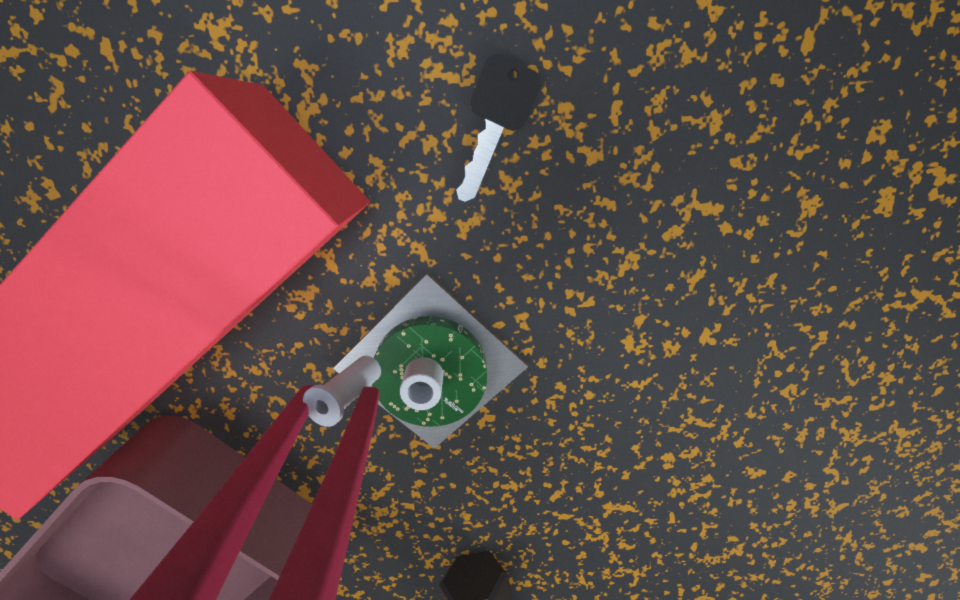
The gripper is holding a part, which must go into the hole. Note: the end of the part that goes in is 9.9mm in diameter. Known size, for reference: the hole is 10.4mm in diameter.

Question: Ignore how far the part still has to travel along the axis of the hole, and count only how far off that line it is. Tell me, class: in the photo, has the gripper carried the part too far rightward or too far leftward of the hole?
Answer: It has carried it too far leftward.
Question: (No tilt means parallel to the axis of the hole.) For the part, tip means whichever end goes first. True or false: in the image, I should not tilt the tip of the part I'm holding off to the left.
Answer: False
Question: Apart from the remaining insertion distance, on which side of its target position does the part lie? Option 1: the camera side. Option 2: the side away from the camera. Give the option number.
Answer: 1
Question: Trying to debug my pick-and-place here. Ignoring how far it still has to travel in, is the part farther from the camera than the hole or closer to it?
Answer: Closer
